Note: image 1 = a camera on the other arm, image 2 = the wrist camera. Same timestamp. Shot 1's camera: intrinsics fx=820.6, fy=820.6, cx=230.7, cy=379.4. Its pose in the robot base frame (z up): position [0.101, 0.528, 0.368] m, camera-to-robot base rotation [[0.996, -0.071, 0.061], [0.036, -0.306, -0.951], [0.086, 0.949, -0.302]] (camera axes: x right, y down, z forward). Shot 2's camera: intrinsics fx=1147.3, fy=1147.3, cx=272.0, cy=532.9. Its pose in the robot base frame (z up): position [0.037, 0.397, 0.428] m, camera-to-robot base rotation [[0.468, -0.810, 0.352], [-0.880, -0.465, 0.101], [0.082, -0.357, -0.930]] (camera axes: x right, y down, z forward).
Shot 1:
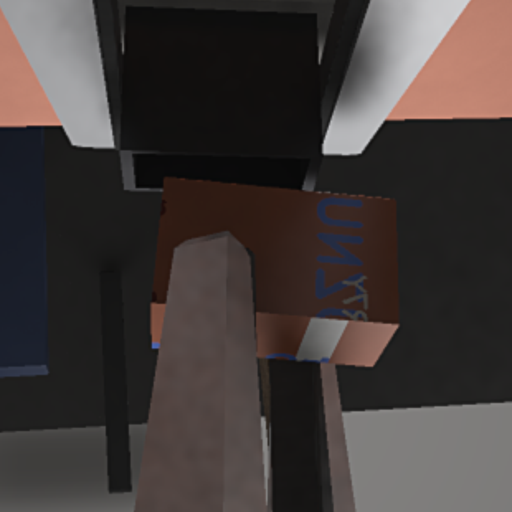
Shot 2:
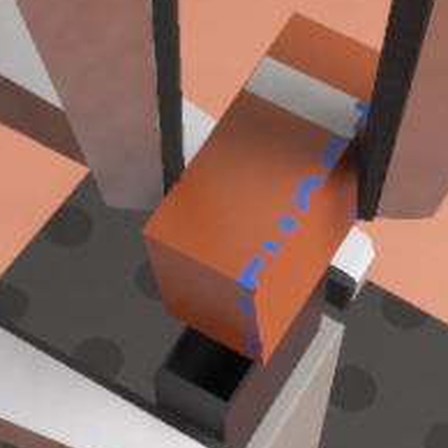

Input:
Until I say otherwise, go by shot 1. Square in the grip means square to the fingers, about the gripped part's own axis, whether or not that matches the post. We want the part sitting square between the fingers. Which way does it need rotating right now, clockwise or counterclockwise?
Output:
It needs rotating counterclockwise, by 31°.
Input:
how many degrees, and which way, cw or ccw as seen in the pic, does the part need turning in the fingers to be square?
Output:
31° ccw
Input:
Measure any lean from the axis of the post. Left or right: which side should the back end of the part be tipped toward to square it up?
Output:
Right
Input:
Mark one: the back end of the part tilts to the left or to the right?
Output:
left
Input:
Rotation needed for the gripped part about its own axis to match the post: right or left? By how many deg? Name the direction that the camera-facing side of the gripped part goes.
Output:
1° left
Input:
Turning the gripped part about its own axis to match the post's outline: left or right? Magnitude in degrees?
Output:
1° left
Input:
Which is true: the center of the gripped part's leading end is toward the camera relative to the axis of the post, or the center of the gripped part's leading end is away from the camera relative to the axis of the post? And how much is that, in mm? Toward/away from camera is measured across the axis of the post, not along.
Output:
1.2 mm away
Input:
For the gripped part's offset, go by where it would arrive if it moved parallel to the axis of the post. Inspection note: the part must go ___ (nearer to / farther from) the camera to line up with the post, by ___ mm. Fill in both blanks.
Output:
Nearer to, 1.2 mm
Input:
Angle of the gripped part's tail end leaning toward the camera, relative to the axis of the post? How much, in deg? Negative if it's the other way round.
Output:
+5
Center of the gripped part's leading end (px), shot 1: [274, 215]
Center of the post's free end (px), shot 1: [220, 173]
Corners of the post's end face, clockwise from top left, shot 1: [119, 150], [323, 156], [311, 195], [124, 190]
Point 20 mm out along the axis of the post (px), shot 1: [220, 305]
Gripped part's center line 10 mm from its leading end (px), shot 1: [271, 278]
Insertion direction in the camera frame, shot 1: [-0.01, -0.95, 0.31]
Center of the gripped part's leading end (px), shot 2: [282, 238]
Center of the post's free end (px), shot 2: [245, 308]
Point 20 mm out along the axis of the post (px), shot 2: [250, 219]
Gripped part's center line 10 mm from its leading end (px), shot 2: [278, 192]
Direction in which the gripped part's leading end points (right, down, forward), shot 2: [0.05, 0.27, 0.96]
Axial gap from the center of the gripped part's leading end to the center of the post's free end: 6.0 mm
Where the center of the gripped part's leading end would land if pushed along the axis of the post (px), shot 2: [279, 264]
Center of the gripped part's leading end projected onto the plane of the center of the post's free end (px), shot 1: [273, 177]
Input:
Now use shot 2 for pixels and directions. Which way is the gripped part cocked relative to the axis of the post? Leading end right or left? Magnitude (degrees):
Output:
5° right
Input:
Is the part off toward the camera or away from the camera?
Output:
away from the camera
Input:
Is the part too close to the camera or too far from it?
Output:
Too far
